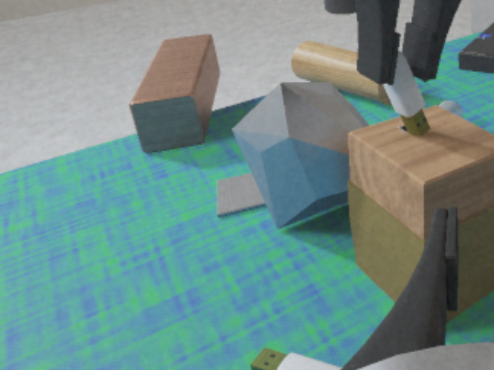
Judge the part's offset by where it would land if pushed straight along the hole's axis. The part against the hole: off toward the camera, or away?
toward the camera
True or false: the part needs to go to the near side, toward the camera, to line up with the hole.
False
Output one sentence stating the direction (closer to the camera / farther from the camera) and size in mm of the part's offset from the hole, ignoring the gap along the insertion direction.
The part is 6 mm closer to the camera.
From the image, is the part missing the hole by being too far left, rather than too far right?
No
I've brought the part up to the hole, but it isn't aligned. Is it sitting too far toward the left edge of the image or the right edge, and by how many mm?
The right edge, 3 mm
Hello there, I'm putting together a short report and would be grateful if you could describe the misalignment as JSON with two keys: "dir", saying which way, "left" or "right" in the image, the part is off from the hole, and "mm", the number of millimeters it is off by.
{"dir": "right", "mm": 3}
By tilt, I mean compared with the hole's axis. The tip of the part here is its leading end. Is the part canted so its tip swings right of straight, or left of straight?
Right
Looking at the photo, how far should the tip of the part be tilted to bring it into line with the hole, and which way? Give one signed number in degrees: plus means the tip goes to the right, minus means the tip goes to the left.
-20°
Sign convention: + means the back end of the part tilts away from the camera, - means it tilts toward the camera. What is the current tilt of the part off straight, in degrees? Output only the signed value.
-10
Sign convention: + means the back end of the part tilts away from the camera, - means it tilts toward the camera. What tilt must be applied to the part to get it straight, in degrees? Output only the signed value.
+10
